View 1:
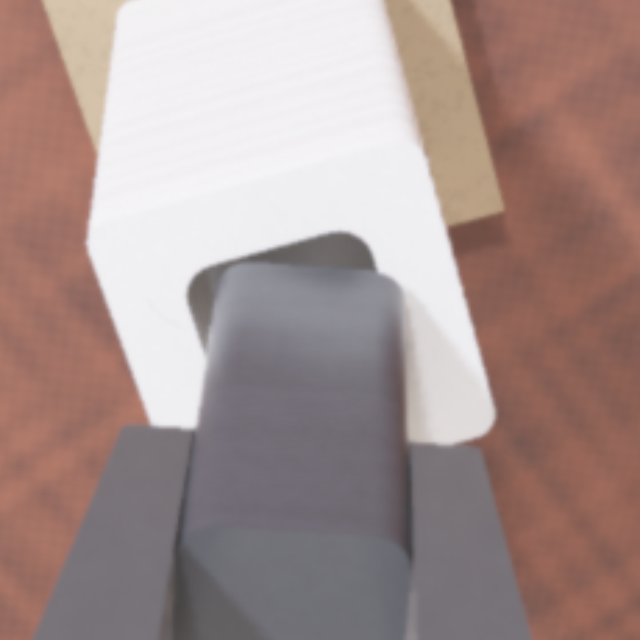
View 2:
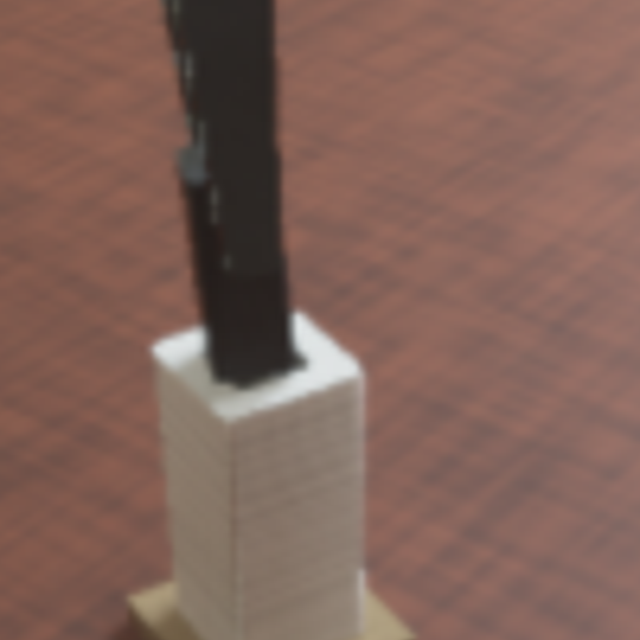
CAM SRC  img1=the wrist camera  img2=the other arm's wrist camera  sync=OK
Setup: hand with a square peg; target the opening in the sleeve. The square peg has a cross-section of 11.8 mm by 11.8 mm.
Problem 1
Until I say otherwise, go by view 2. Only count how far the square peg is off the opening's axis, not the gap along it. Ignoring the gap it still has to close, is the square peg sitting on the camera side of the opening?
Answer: Yes
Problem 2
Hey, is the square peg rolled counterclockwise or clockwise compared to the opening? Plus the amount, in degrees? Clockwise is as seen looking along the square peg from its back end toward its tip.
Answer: Clockwise, 19°
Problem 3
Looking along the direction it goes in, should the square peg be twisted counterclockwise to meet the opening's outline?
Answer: Yes.
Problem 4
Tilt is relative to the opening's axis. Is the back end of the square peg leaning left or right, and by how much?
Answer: Left, 4°
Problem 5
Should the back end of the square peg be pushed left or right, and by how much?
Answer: Right, 4°
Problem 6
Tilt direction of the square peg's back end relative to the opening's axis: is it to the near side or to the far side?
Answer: Far side
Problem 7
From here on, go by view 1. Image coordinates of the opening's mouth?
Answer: [296, 332]
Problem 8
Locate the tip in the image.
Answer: [307, 350]
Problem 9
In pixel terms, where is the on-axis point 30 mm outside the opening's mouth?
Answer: [319, 588]
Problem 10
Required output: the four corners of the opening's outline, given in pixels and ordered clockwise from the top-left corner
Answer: [175, 273], [364, 221], [413, 389], [232, 438]
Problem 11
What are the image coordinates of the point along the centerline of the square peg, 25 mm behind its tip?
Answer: [292, 578]
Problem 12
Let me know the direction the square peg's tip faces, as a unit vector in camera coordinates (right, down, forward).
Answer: [0.00, -0.48, 0.87]
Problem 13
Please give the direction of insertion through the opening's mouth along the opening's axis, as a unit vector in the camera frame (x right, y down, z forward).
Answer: [-0.08, -0.44, 0.89]
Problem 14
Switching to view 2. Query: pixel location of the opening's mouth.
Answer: [256, 359]
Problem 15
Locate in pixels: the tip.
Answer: [250, 357]
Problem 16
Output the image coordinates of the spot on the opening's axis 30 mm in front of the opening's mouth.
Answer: [245, 160]
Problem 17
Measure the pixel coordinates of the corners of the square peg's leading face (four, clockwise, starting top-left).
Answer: [200, 345], [285, 329], [302, 370], [214, 386]
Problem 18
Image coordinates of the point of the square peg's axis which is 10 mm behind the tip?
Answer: [242, 292]
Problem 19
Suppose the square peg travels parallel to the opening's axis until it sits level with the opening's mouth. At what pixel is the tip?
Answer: [250, 362]
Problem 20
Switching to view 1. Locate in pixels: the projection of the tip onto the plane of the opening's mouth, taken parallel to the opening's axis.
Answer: [307, 345]
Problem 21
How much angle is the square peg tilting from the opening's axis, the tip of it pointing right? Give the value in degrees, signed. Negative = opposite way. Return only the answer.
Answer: 4
